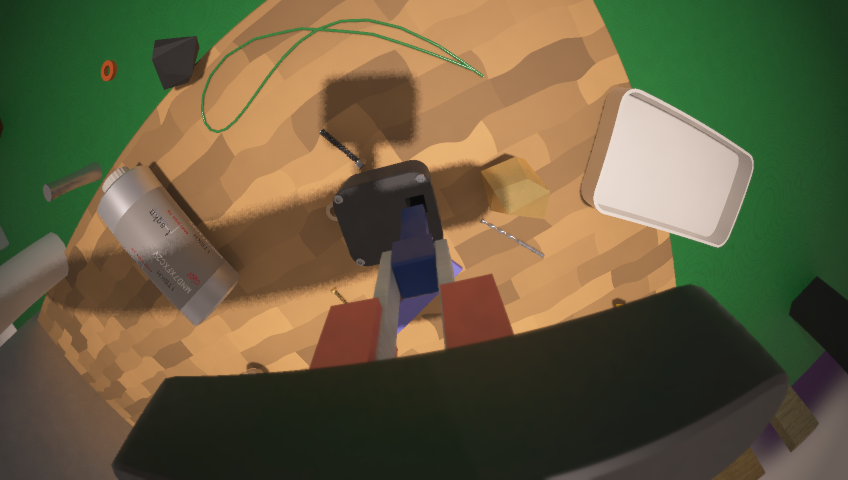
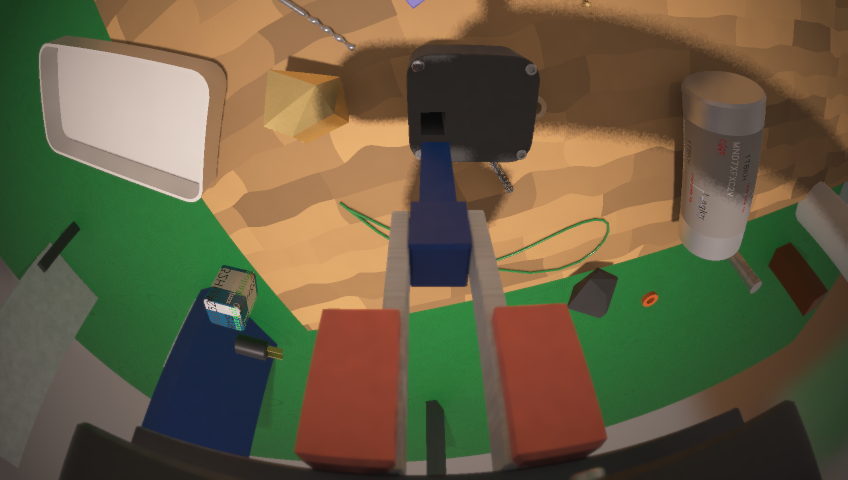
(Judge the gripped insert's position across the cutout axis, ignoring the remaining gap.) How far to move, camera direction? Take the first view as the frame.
3 mm away from the camera.
